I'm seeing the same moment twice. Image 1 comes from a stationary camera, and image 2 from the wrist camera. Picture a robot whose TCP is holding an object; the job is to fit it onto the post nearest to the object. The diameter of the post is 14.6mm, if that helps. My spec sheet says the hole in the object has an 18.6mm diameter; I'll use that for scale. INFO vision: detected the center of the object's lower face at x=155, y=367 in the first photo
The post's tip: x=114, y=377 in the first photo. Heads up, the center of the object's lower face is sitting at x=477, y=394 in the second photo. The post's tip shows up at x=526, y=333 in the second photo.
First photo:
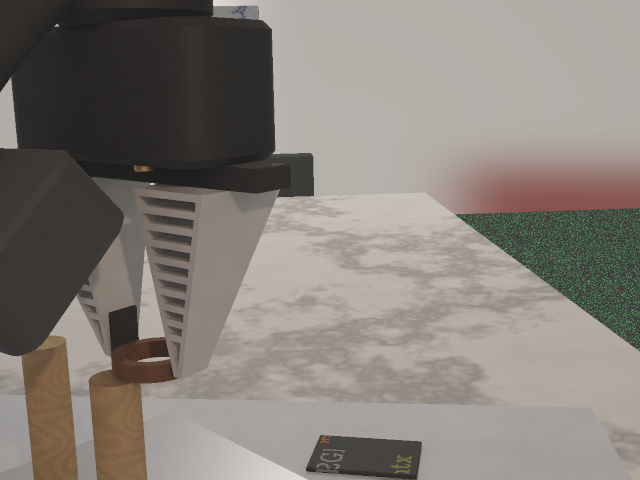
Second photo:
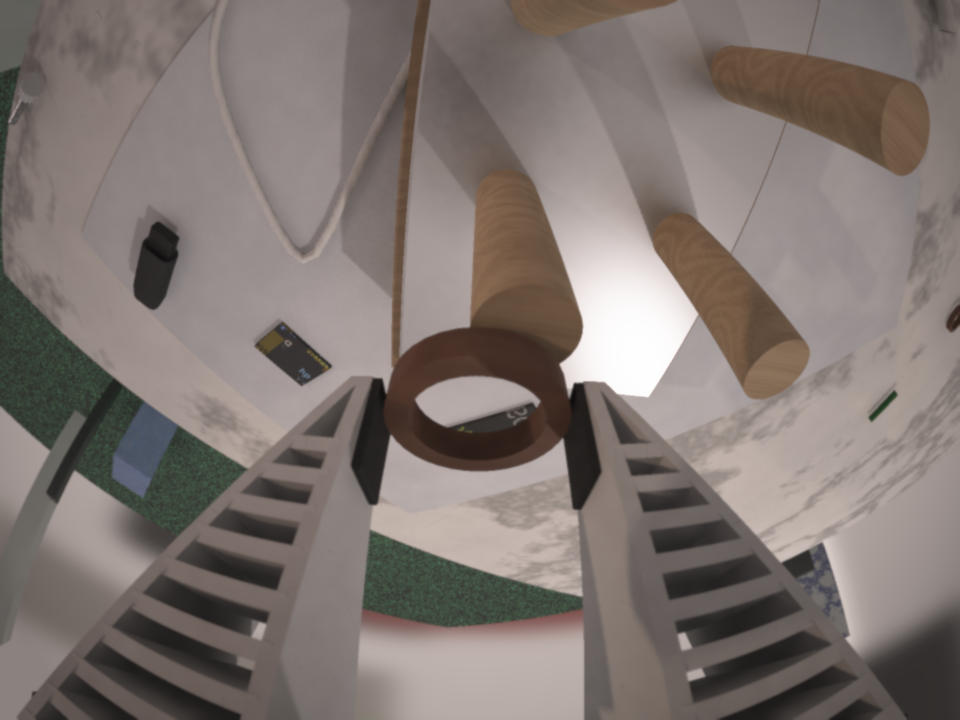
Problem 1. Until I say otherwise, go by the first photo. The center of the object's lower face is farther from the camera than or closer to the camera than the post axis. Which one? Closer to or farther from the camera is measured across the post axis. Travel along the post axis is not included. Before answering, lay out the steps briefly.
The first photo: leading end at x=155, y=367, post at x=114, y=377
The second photo: leading end at x=477, y=394, post at x=526, y=333
Let g be the gap along the axis, d the offset away from the first photo's camera, and s the offset to the right in the first photo
s ≈ 12.1 mm
In the first photo it looks 1.5 mm out along the axis: 0.94 g + 0.35 d - 0.01 s = 1.5
In the second photo it looks -8.0 mm across the axis (right is positive): 0.65 d - 0.76 s = -8.0
Solving: g = 1.0 mm, d = 1.8 mm
Answer: Farther
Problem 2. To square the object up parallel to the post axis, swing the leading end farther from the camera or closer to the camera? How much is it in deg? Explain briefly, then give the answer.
Leading end at x=155, y=367
10 mm back along its center line: x=153, y=335
If it were straight, that would be at x=153, y=335
The difference has a component of 0.0 px farther from the camera
At about 1.05 px/mm, that's 0.0 / 1.05 = 0.0 mm
Its tail end leans asin(0.0 / 10) = 0° that way
Answer: 0 degrees
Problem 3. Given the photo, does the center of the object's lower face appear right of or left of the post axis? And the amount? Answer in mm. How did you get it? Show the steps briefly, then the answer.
Leading end at x=155, y=367, post at x=114, y=377
Gap along the axis ≈ 1.0 mm
Pushed straight on, it lands at x=156, y=371
Its miss has a component of 42.1 px right
Scale that way ≈ 3.48 px/mm
Offset = 42.1 / 3.48 = 12.1 mm
Answer: Right, 12.1 mm
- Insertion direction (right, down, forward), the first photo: [0.02, 0.98, 0.20]
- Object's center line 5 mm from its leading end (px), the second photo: x=477, y=422
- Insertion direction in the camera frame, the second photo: [0.02, -0.67, 0.74]
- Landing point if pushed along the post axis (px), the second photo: x=477, y=389
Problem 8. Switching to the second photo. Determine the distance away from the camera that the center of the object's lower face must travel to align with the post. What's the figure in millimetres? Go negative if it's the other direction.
-10.0
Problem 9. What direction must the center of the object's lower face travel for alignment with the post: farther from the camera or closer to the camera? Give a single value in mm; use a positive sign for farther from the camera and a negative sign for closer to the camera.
-10.0
